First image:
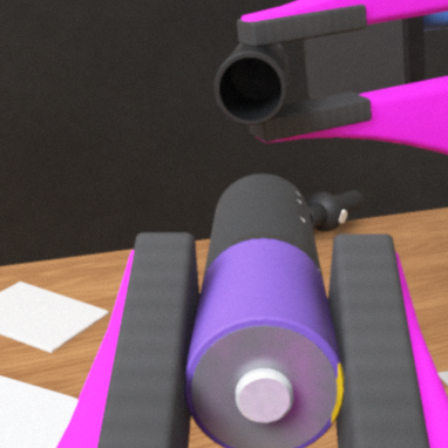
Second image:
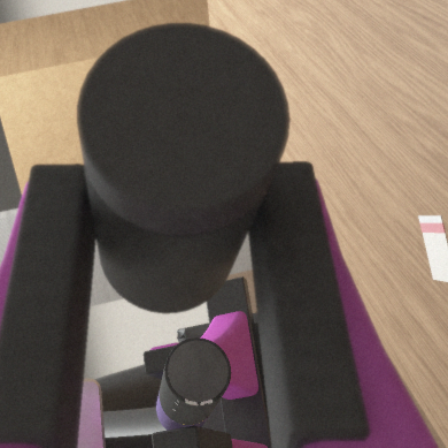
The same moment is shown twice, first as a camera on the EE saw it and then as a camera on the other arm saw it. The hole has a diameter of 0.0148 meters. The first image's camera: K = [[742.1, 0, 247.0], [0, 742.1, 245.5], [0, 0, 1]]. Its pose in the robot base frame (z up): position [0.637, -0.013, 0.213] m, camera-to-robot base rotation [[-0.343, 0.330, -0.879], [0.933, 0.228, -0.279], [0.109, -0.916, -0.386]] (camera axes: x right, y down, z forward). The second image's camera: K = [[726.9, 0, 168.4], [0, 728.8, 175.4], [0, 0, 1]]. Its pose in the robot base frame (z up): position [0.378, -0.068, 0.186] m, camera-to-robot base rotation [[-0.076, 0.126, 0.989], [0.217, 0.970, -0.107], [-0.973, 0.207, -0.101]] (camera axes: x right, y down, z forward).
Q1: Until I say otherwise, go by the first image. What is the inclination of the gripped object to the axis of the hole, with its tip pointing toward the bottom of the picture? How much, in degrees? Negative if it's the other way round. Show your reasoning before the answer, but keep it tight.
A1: Tip at [262, 219]
50 mm back along its center line: [264, 391]
If it were straight, that would be at [228, 399]
The difference has a component of 8.5 px toward the top of the picture
At about 9.75 px/mm, that's 8.5 / 9.75 = 0.9 mm
Its back end leans asin(0.9 / 50) = 1° that way, so its tip points toward the bottom of the picture
Answer: 1
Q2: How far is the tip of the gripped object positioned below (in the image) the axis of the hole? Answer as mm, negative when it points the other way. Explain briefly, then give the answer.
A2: Tip at [262, 219], hole at [250, 89]
Gap along the axis ≈ 69.2 mm
Pushed straight in, it lands at [279, 125]
Its miss has a component of 36.2 px toward the bottom of the picture
Scale that way ≈ 4.23 px/mm
Offset = 36.2 / 4.23 = 8.6 mm
Answer: 8.6
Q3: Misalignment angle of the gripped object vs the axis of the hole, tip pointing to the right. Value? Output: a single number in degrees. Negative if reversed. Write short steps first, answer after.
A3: Tip at [262, 219]
50 mm back along its center line: [264, 391]
If it were straight, that would be at [228, 399]
The difference has a component of 35.2 px to the right
At about 11.28 px/mm, that's 35.2 / 11.28 = 3.1 mm
Its back end leans asin(3.1 / 50) = 4° that way, so its tip points to the left
Answer: -4
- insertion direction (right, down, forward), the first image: [0.08, -0.35, 0.93]
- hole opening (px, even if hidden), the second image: [166, 246]
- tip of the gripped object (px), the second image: [198, 370]
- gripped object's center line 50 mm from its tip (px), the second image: [182, 408]
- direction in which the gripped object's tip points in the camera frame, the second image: [0.05, -0.45, -0.89]
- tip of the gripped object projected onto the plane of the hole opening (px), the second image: [241, 292]
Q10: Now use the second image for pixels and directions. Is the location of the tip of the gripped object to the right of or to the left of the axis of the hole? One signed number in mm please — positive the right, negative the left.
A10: 10.7
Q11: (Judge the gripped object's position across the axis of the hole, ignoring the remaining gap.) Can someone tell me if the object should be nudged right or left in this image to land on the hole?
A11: It should be nudged left.
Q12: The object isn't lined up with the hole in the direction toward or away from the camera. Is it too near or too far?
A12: Too near
